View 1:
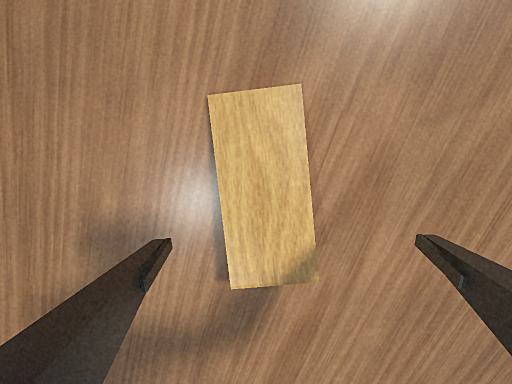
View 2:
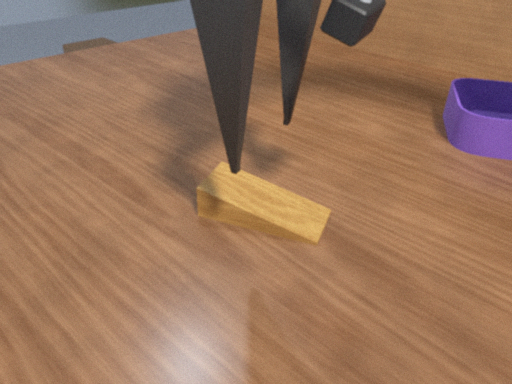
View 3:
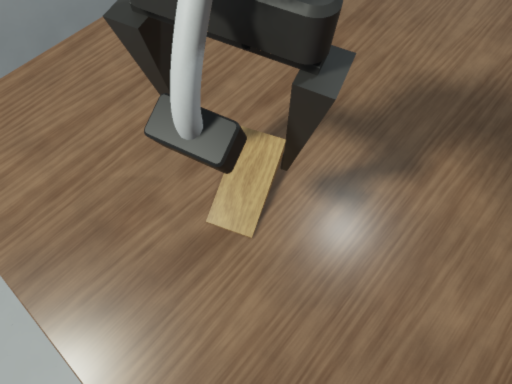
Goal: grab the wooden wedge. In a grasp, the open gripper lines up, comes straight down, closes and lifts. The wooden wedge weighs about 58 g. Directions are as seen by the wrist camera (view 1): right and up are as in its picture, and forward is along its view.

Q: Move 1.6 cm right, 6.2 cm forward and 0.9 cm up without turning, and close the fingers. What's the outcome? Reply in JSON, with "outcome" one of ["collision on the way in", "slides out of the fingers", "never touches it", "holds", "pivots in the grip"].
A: {"outcome": "collision on the way in"}

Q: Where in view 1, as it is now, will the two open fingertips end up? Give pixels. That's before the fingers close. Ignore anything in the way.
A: [230, 209] and [382, 206]

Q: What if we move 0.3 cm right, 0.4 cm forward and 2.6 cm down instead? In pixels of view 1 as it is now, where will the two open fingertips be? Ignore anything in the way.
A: [183, 306] and [416, 304]

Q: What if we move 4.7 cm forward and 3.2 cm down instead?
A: [198, 285] and [364, 283]
